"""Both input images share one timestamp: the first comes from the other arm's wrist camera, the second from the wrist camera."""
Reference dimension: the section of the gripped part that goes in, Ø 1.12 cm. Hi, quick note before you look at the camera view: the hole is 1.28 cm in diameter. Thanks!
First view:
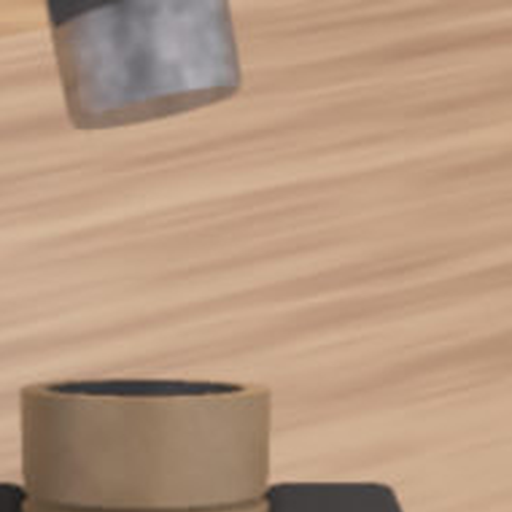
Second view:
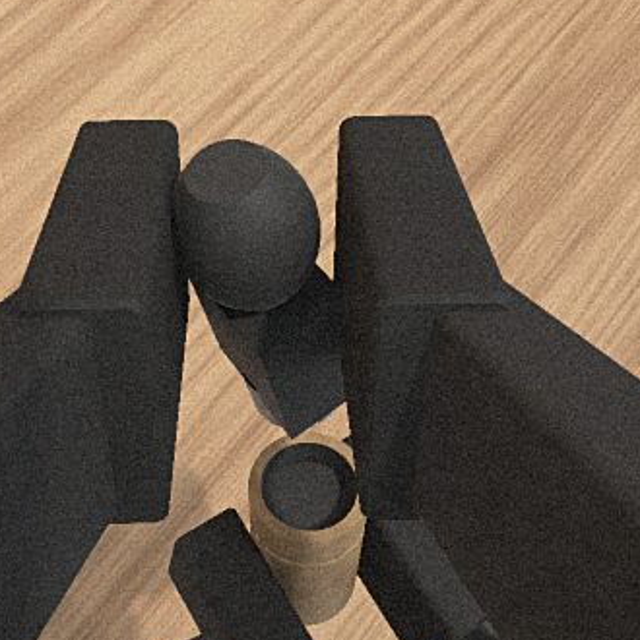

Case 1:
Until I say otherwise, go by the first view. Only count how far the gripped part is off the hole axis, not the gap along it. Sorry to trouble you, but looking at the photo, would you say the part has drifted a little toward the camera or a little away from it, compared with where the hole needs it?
away

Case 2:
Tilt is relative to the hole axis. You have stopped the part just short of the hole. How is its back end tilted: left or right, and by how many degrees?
Left, 12°

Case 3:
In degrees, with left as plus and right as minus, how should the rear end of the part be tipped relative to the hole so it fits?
-12°

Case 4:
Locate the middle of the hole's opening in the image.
(145, 387)

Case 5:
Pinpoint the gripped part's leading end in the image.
(156, 108)

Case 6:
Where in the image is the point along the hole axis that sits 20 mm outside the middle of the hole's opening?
(145, 44)

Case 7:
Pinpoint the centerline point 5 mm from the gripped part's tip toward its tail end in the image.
(140, 23)

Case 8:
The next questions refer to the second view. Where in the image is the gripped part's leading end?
(298, 388)

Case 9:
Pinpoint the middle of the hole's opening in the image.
(309, 485)

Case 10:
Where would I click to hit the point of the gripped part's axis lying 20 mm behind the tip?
(268, 298)

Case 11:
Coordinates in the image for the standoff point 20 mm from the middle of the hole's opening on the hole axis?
(314, 401)

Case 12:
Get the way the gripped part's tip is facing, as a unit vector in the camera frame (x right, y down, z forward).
[0.19, 0.58, 0.79]

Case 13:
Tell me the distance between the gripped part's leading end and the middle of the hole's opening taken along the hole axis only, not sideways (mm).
17.0

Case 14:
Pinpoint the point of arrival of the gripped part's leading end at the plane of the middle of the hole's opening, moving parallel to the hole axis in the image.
(295, 458)

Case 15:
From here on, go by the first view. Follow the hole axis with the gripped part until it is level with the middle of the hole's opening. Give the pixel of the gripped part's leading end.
(156, 382)
